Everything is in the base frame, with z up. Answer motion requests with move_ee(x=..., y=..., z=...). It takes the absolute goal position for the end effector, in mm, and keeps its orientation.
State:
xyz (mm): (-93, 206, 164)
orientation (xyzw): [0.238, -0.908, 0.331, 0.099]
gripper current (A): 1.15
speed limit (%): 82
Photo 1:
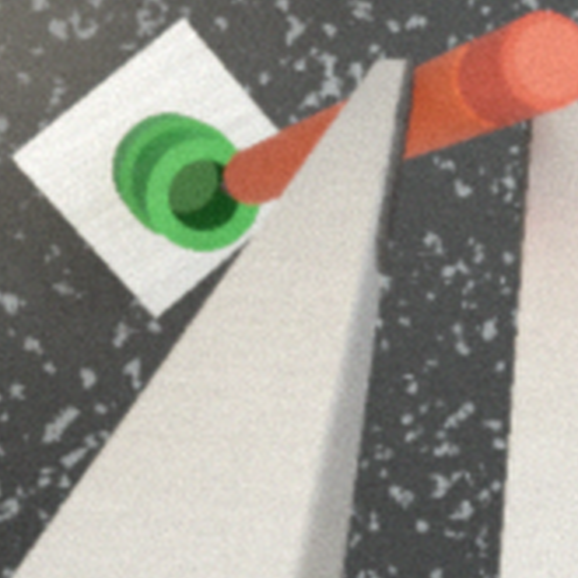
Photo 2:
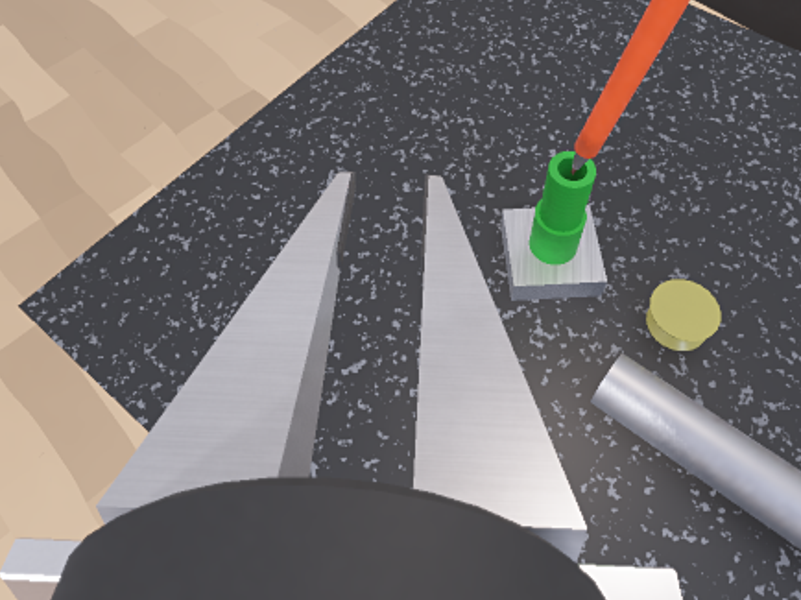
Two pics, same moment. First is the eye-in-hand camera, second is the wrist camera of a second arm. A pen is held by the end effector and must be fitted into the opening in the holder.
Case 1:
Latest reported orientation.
[0.238, -0.908, 0.331, 0.099]
